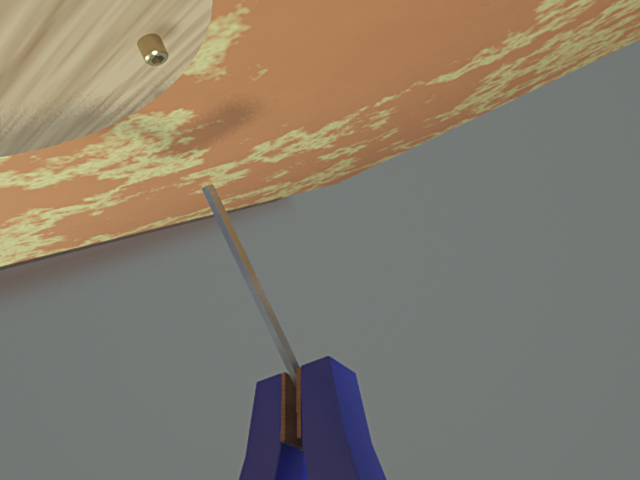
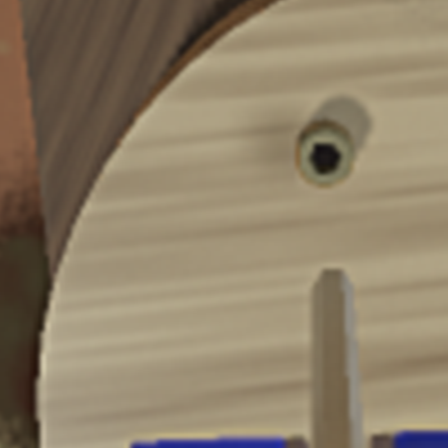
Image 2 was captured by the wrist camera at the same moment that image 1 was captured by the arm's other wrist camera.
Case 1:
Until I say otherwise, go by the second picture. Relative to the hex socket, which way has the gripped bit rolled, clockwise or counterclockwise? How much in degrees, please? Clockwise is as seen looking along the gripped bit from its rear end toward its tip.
clockwise, 5°
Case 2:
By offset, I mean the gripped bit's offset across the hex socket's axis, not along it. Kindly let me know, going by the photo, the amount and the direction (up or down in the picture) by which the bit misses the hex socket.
Down, 3.3 mm
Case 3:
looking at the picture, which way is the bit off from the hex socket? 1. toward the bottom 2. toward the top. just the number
1
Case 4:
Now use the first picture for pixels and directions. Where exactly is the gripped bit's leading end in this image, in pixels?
[207, 186]
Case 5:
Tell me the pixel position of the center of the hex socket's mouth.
[157, 59]
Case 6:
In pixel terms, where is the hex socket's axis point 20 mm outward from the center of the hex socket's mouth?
[193, 135]
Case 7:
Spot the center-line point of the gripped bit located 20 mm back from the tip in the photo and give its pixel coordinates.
[245, 266]
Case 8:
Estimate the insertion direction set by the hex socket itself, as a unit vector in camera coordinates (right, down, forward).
[-0.43, -0.90, 0.03]
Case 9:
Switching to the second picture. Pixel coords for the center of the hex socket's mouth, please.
[325, 158]
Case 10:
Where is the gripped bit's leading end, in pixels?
[332, 285]
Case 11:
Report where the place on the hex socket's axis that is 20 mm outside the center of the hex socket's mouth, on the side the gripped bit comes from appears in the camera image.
[326, 205]
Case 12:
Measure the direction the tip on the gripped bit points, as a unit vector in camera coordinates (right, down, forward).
[-0.05, -0.04, 1.00]
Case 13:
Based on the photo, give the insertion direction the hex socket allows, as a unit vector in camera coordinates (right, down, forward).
[-0.05, -0.04, 1.00]
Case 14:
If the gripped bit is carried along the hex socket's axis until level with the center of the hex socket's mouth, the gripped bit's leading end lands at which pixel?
[329, 193]
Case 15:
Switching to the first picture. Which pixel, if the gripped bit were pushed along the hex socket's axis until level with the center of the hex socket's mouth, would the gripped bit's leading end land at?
[146, 56]
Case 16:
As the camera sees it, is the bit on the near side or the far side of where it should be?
the near side
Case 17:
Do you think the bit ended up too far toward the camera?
Yes
